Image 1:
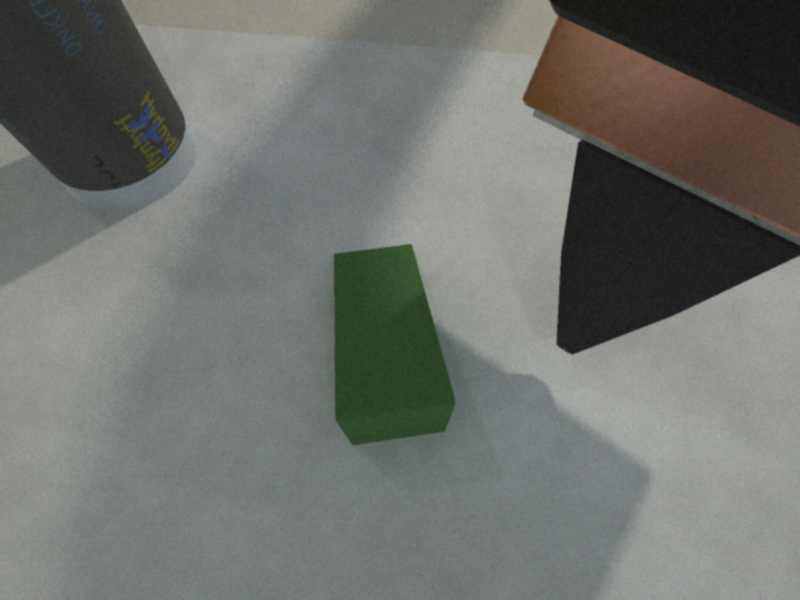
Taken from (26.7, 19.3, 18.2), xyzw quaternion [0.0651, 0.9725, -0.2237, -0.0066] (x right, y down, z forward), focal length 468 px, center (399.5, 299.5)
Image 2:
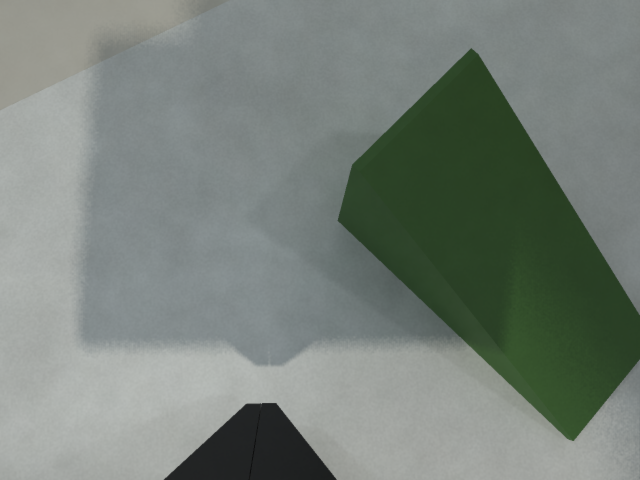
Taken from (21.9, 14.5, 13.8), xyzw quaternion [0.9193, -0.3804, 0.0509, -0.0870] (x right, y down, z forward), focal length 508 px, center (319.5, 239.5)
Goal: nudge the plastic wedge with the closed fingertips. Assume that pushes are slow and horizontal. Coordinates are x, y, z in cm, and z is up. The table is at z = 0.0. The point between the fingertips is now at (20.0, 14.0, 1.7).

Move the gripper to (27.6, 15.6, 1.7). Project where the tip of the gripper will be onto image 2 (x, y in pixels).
(432, 148)

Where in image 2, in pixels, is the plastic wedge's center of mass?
(475, 237)

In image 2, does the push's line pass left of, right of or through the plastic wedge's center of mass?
Left of it

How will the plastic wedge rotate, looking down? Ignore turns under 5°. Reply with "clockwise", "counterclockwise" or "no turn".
clockwise
